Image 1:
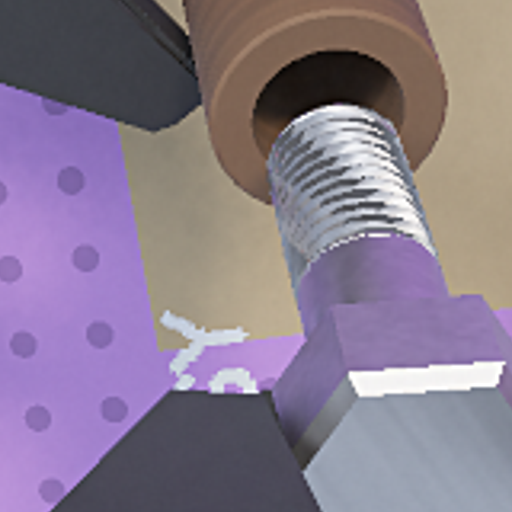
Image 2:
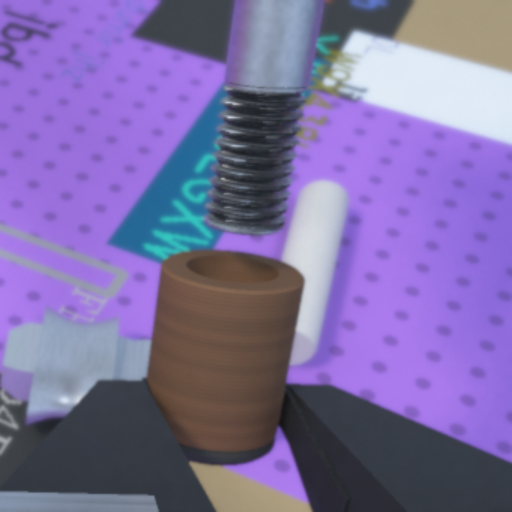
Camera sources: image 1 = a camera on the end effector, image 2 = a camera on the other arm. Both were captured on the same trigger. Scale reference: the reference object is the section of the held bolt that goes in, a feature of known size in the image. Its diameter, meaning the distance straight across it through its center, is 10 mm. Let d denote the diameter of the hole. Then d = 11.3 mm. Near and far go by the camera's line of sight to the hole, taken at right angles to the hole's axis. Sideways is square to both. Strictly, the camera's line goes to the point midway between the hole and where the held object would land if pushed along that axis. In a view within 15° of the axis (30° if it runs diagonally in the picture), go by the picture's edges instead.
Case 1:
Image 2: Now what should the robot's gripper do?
It's lined up and straight, so push it straight in.
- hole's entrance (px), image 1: (328, 116)
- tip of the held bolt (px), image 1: (333, 159)
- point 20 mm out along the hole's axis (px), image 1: (370, 265)
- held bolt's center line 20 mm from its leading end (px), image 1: (377, 317)
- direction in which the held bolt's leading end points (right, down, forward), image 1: [0.05, -0.62, 0.78]
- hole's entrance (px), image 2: (232, 268)
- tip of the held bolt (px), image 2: (243, 225)
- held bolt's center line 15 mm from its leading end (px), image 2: (263, 102)
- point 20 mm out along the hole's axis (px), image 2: (257, 107)
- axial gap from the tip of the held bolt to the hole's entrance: 5.7 mm
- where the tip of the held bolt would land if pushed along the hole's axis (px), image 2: (236, 268)
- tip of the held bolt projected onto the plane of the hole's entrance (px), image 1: (322, 120)

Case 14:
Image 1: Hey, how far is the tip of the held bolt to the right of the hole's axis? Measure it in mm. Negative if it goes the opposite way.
-0.5

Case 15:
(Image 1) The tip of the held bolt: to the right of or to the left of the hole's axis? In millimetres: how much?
0.5 mm left
